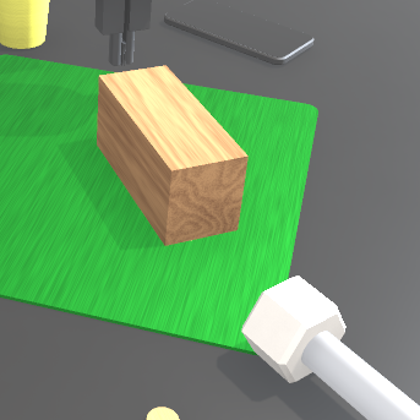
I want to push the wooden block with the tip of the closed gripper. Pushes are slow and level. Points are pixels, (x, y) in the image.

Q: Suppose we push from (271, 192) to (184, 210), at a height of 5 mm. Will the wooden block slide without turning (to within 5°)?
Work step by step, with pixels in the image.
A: In the image, it goes mostly left.
The center of mass is at (165, 149). Projected to the push's height, it's at (163, 179).
The push's line passes below the center of mass.
Pushing left, below the center of mass, turns it clockwise.
Answer: No
